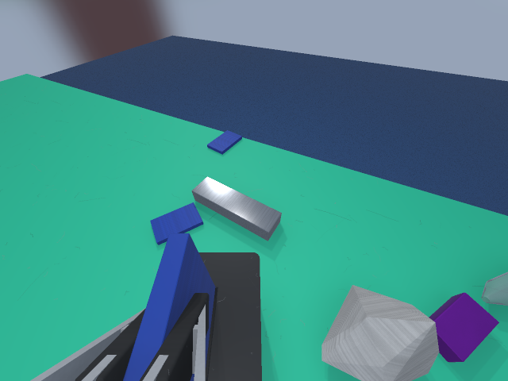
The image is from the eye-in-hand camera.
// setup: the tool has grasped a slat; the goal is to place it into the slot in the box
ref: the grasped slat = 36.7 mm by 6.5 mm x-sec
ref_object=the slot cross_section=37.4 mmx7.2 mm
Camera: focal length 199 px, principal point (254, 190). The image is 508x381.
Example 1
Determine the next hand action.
It's lined up and straight, so push it straight in.
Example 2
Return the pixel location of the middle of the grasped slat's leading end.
(203, 327)
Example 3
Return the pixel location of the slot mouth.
(205, 328)
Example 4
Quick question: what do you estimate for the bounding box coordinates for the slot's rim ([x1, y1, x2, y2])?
[190, 287, 217, 379]
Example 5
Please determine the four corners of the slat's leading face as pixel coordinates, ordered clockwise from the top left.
(203, 287), (215, 287), (204, 379), (189, 379)
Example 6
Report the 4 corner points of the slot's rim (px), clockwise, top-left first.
(204, 287), (217, 287), (206, 379), (190, 379)
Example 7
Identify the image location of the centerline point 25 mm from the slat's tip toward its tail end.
(192, 318)
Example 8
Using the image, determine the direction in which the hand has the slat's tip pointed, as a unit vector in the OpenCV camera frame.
[0.00, 0.66, 0.75]
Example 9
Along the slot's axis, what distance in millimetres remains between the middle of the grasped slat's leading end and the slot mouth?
Hard to tell from nearly end-on: probably 0 to 6 mm. A look from the side would help.
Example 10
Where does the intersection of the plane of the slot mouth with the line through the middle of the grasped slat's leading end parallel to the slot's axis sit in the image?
(205, 328)
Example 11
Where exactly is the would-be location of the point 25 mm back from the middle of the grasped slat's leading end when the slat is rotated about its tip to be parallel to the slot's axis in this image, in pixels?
(191, 318)
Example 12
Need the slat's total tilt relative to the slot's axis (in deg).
0.4
